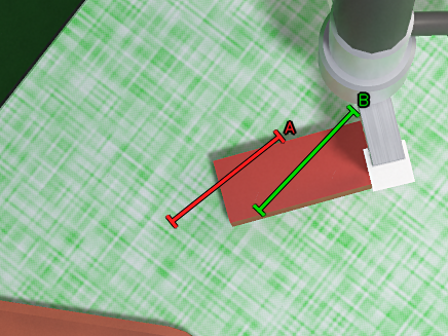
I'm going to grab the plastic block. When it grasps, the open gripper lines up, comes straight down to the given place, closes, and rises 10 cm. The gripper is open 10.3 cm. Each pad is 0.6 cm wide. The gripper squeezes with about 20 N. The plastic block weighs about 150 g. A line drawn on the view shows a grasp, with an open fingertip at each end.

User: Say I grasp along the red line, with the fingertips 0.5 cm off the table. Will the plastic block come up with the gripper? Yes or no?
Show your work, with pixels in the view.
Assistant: Open fingertips: [171, 221] and [279, 136]
Way in: clear.
The fingers overlap it by 2.3 cm from their tips.
They meet a corner or a slope.
That's too steep for friction to hold.
Answer: No
